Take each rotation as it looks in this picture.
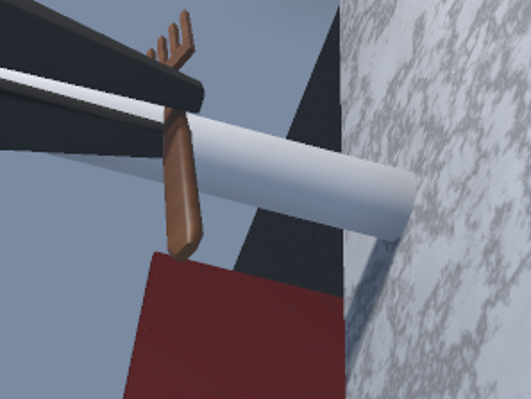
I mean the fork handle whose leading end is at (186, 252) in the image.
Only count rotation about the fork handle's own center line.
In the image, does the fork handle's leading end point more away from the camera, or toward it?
Toward
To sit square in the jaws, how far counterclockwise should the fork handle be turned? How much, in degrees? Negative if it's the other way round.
26
